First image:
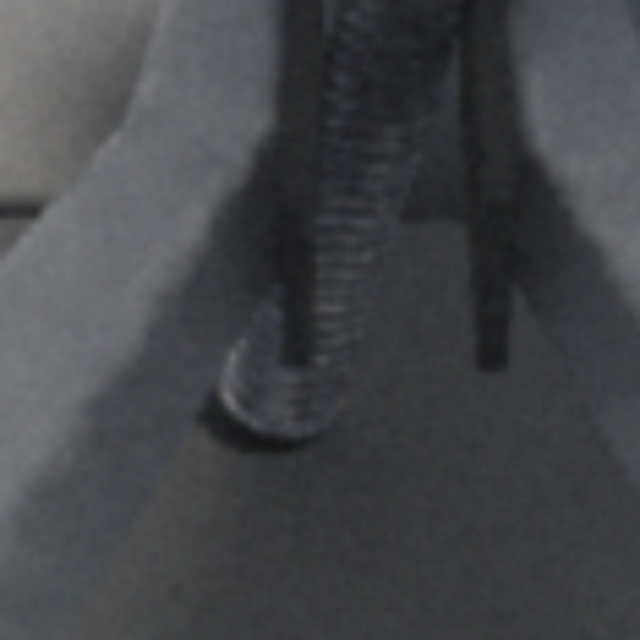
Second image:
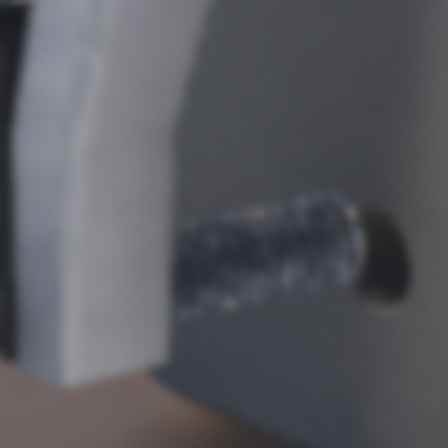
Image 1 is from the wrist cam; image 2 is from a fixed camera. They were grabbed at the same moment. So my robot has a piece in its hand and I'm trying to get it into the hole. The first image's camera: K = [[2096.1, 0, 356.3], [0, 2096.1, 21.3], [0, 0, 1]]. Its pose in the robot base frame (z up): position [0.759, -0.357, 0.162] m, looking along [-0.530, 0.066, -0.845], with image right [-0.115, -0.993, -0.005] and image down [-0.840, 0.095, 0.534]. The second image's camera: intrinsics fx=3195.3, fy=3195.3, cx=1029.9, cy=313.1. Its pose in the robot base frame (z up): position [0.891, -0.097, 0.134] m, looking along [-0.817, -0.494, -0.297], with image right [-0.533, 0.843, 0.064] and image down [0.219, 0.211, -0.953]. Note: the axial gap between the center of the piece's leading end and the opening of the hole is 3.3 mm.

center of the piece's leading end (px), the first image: [277, 400]
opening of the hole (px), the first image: [266, 403]
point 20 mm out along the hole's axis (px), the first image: [263, 213]
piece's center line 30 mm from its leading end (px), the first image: [374, 90]
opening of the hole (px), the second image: [374, 260]
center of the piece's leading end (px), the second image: [345, 235]
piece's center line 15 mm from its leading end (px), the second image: [215, 263]
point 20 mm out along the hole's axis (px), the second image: [226, 294]
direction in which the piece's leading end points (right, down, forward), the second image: [0.81, -0.21, 0.55]
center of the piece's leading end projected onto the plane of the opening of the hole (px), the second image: [368, 230]
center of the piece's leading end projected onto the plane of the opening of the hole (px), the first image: [277, 430]

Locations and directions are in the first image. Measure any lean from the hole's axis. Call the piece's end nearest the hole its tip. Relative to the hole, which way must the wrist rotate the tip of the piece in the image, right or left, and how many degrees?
Right, 15 degrees

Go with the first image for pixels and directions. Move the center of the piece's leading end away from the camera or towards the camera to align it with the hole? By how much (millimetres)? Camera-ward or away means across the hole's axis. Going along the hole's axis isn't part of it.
away, 3.3 mm

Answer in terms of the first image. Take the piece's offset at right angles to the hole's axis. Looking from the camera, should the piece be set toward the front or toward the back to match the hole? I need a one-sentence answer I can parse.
It should be set toward the back.

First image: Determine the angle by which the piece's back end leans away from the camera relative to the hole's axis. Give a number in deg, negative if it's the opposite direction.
5
